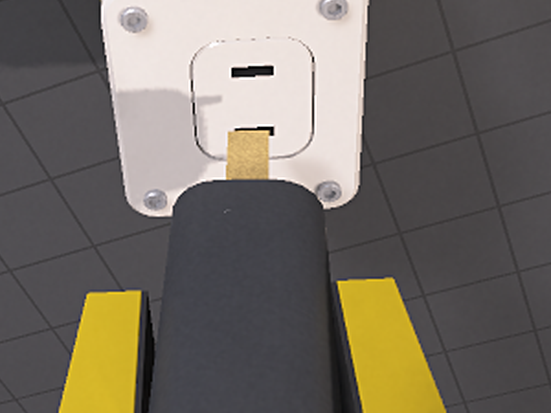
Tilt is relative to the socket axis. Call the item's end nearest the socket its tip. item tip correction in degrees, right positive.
-4
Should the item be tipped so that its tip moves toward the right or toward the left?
Its tip should move toward the left.
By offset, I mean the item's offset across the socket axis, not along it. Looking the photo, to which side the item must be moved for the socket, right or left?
Right
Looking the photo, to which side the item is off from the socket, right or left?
Left
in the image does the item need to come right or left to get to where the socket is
right
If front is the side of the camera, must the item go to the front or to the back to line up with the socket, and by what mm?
To the front, 3.5 mm.
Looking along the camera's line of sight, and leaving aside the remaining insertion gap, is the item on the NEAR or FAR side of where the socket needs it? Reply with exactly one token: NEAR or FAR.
FAR
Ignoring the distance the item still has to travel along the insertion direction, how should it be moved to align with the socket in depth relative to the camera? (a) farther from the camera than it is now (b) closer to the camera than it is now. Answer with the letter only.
b
